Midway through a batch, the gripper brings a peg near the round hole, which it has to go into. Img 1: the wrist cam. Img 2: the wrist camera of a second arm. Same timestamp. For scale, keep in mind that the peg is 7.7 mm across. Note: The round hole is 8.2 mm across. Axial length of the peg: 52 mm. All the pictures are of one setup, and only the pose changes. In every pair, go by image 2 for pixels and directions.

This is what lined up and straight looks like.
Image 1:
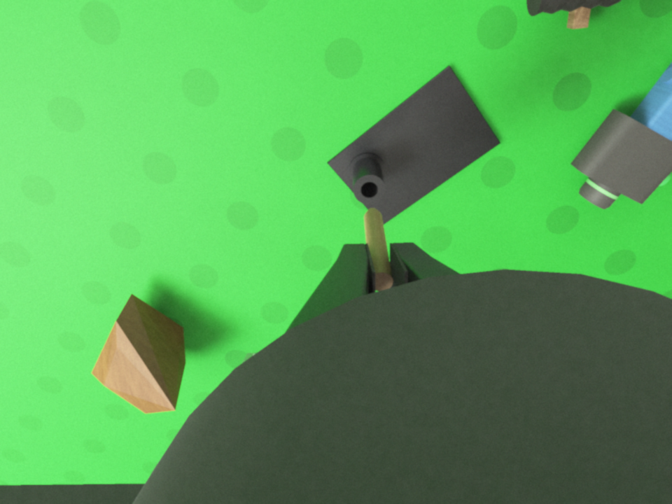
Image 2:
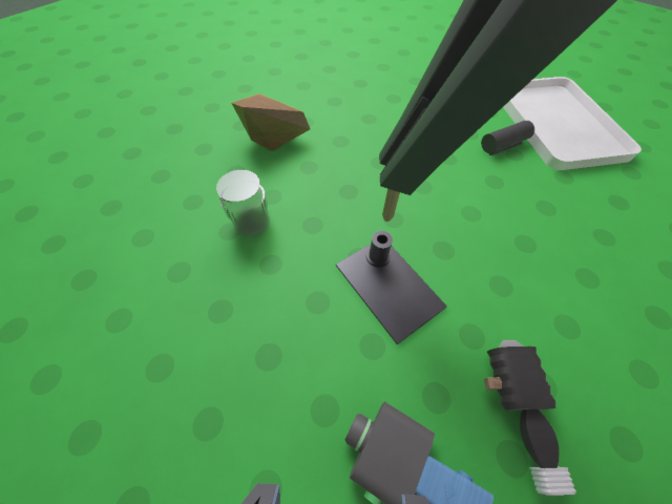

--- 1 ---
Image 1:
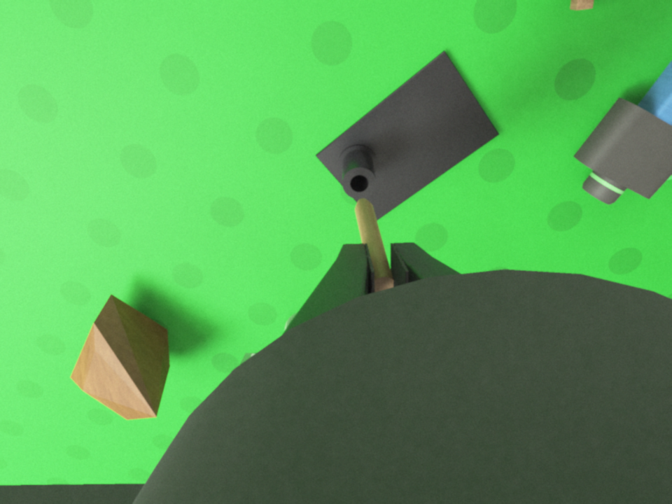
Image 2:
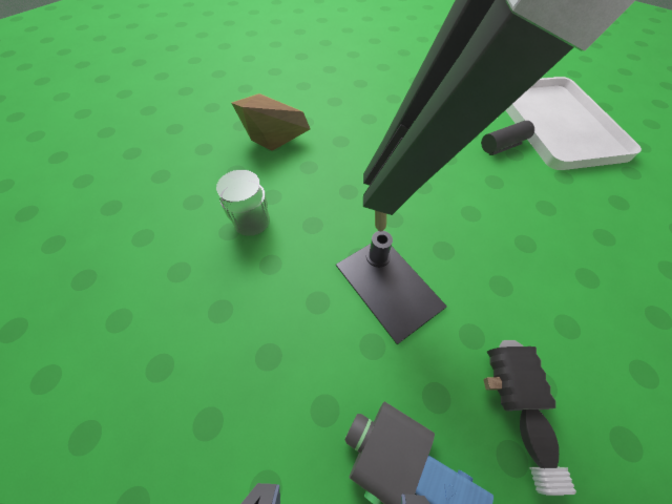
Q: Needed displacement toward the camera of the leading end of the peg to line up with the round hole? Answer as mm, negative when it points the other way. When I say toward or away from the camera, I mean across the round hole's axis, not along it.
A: -1.4
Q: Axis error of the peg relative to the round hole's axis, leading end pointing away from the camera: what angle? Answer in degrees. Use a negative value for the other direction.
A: 7
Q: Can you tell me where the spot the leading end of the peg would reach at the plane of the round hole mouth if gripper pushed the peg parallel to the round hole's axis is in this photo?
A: (378, 239)

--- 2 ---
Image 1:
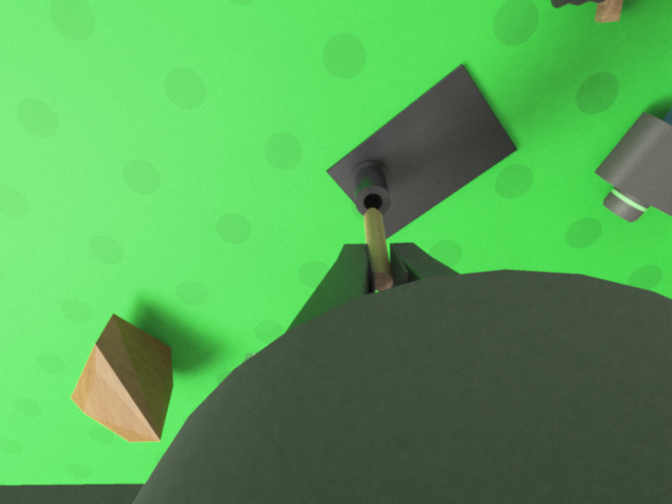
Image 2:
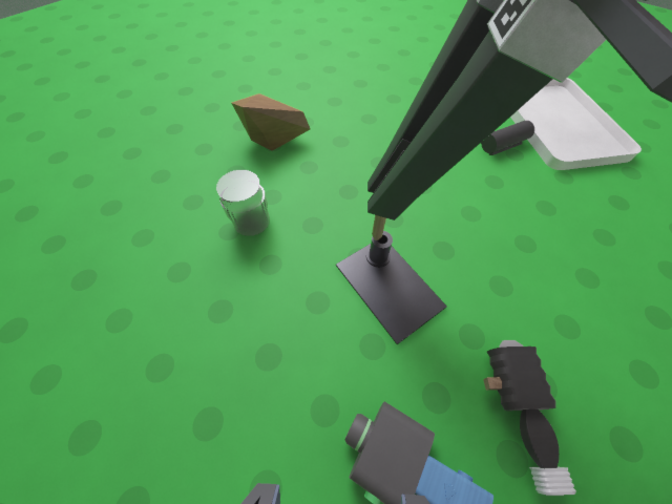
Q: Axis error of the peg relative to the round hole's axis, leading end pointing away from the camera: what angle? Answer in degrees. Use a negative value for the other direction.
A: 0
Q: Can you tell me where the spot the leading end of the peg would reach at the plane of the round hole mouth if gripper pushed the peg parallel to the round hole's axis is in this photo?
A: (376, 238)

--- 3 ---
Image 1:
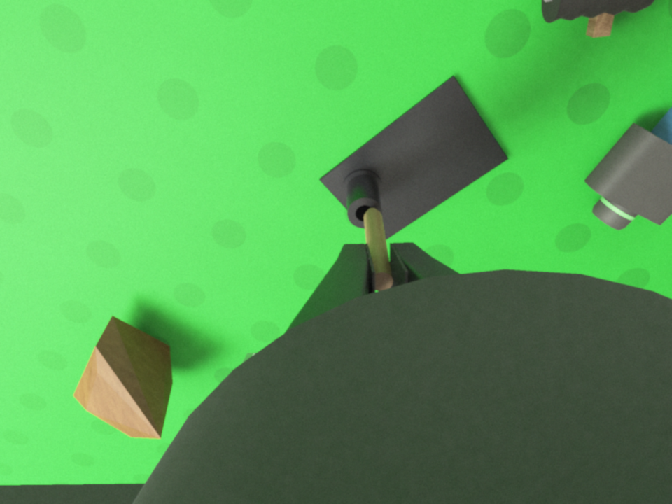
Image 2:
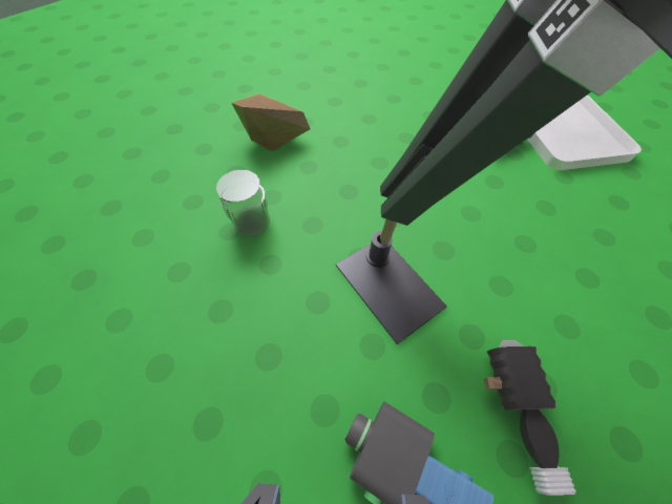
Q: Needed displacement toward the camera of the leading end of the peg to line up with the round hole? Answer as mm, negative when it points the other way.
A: -2.8
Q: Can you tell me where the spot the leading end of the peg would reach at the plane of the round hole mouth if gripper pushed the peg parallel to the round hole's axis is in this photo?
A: (384, 242)
